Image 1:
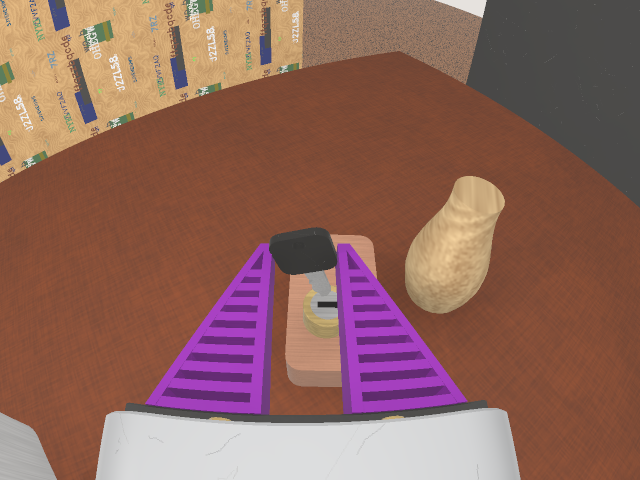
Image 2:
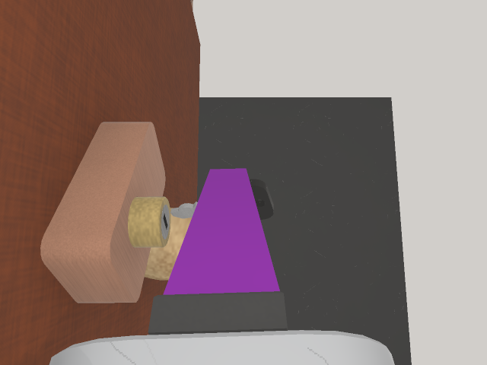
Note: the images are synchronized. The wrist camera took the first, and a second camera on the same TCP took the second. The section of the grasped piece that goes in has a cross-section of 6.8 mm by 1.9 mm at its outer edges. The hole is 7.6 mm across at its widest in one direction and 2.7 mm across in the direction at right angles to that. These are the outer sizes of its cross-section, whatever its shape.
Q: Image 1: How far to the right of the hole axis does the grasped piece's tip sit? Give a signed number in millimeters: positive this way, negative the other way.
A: -1.7

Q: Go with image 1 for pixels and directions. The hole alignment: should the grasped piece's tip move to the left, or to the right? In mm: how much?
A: 1.7 mm right

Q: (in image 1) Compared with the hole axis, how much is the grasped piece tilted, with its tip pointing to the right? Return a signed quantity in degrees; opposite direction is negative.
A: +15.4

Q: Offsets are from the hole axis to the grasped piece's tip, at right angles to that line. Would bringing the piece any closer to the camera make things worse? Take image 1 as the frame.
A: No

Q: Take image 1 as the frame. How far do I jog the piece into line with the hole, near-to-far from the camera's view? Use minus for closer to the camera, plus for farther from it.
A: -3.2 mm

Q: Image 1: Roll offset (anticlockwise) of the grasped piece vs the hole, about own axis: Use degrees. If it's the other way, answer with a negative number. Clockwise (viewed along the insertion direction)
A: +2.0

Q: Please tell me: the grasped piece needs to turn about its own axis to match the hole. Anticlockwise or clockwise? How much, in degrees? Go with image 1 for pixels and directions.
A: 2.0° clockwise
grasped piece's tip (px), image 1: x=323, y=294
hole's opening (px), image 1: x=327, y=304
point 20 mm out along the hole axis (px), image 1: x=330, y=274
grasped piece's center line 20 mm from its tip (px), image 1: x=310, y=265
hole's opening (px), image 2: x=165, y=221
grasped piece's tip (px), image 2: x=172, y=212
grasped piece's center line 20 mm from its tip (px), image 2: x=222, y=205
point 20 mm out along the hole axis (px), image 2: x=219, y=221
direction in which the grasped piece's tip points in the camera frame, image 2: [-0.96, 0.15, 0.23]
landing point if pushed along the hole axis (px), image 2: x=166, y=212
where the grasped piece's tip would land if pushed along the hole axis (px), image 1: x=323, y=297
